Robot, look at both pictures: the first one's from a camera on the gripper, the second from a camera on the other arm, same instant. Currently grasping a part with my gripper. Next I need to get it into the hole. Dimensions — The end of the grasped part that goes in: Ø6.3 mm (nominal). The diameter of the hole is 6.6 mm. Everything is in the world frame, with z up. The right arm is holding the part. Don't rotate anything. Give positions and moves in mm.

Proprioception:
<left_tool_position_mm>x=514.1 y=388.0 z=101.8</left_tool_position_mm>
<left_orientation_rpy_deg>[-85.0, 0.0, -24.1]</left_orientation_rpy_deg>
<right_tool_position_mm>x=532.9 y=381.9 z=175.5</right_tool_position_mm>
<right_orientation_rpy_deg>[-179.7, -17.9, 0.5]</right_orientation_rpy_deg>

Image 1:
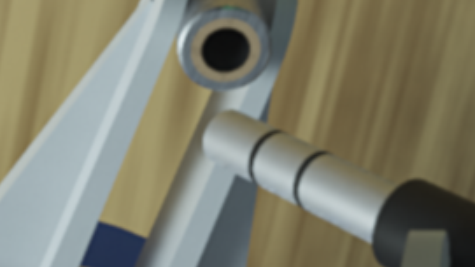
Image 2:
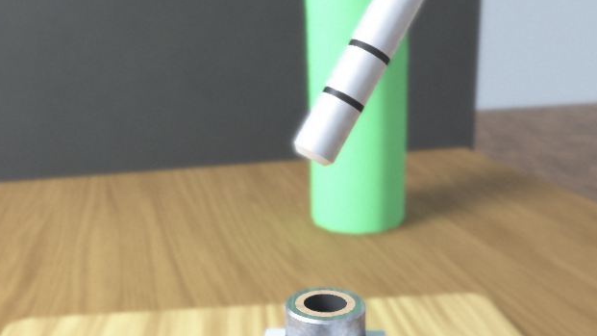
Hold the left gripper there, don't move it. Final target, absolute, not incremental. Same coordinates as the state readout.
x=514.1 y=388.0 z=101.8
